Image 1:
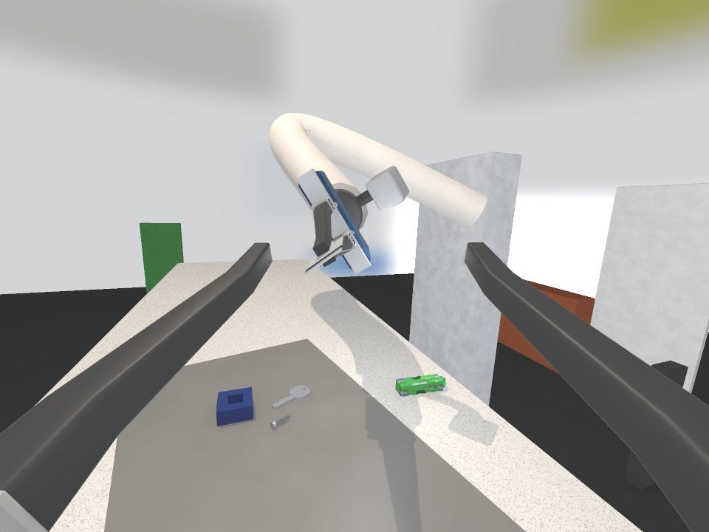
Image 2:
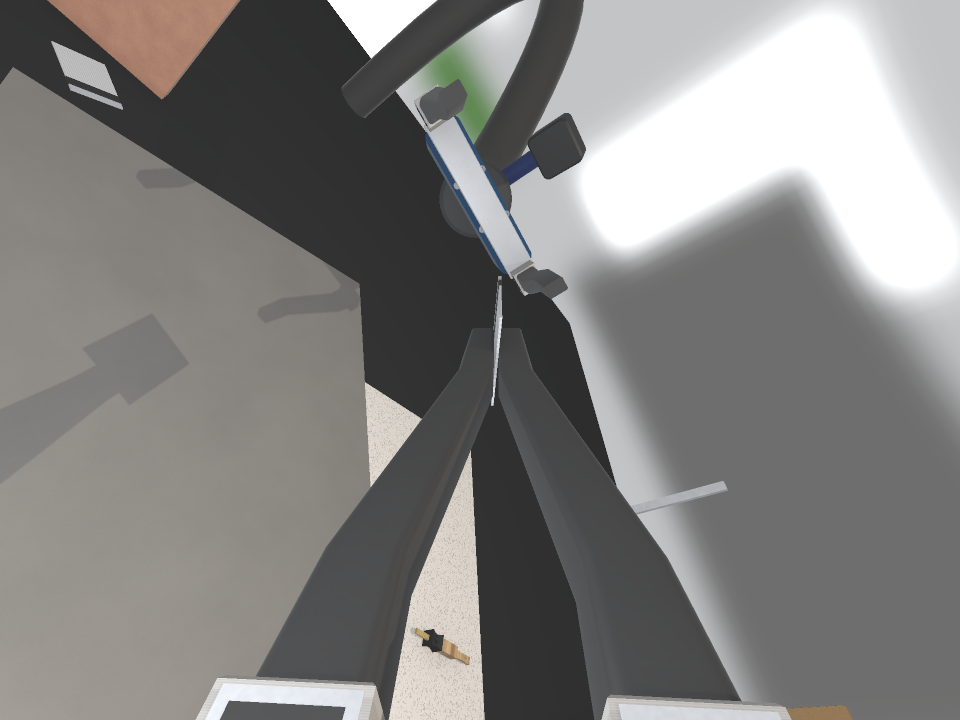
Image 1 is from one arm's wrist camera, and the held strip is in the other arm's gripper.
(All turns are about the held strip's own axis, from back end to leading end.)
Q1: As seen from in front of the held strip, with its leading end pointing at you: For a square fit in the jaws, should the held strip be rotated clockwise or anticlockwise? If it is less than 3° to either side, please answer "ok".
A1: Clockwise
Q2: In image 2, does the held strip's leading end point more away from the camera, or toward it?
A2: Away
